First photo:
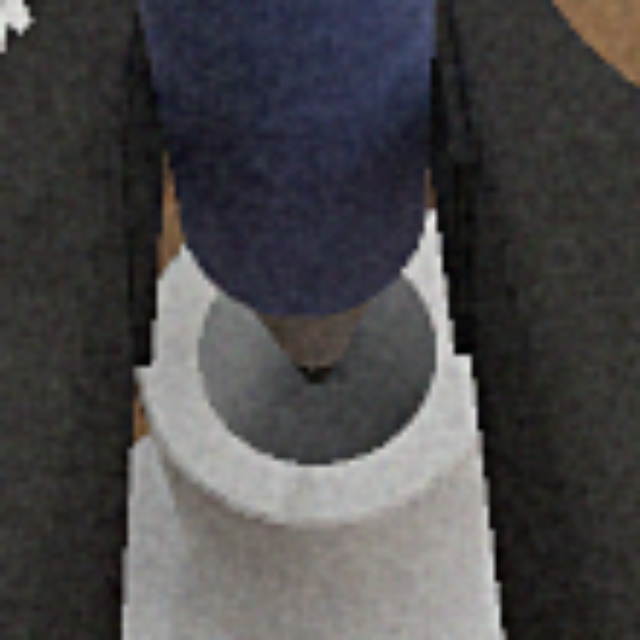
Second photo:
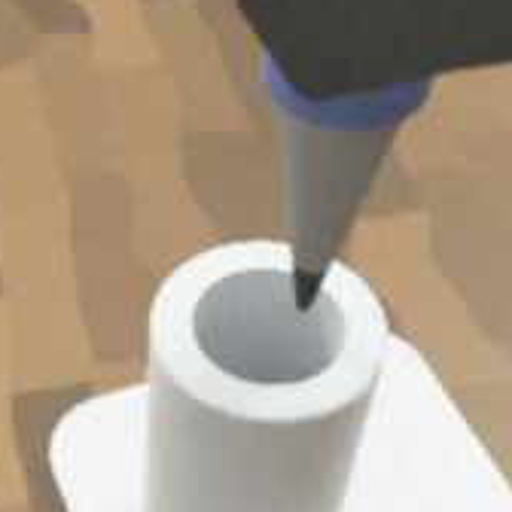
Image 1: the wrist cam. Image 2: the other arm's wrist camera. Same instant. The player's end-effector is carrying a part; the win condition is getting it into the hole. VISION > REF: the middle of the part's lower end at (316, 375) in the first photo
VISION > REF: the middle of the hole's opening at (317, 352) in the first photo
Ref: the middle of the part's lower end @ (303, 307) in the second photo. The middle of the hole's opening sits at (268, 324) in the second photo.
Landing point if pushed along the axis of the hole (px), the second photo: (298, 333)
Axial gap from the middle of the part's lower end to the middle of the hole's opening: 4.0 mm
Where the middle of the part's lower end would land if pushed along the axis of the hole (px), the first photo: (319, 395)

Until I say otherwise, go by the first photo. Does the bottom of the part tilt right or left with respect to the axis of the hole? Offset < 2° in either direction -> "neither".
neither
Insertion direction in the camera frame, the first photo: [0.06, 0.58, 0.81]
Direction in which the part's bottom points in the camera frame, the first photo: [0.05, 0.58, 0.81]
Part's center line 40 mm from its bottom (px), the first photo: (295, 105)

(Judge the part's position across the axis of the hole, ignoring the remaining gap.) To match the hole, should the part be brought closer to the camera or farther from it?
Farther

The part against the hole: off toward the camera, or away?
toward the camera
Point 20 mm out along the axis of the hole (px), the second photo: (292, 178)
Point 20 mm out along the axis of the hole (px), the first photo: (303, 236)
